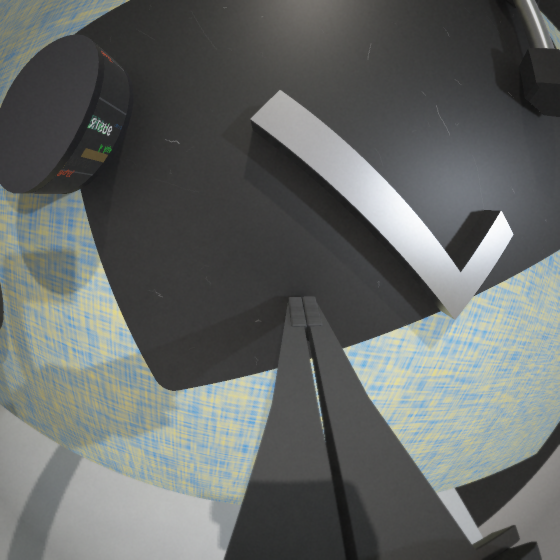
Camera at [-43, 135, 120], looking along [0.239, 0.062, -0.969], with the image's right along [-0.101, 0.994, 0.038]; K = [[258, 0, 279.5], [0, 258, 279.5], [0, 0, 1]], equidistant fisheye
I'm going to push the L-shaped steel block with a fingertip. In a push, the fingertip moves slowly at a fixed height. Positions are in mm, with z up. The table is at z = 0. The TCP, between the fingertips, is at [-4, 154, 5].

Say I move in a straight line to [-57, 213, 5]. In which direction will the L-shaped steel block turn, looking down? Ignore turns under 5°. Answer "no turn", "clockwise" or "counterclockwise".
no turn

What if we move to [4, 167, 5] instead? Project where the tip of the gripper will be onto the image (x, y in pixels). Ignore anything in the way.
[325, 321]
